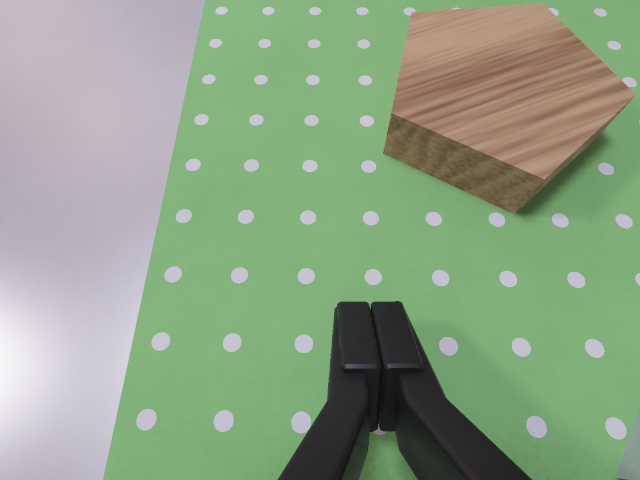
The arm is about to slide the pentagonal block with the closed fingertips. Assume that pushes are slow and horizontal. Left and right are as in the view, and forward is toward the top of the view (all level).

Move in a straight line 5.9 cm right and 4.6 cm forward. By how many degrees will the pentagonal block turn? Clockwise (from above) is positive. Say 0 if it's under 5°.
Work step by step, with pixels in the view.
The push goes from [368, 330] to [581, 159].
In the view, it goes mostly right.
The center of mass is at [492, 97]. Projected to the push's height, it's at [489, 103].
The push's line passes below the center of mass.
Pushing right, below the center of mass, turns it counterclockwise.
Answer: -35
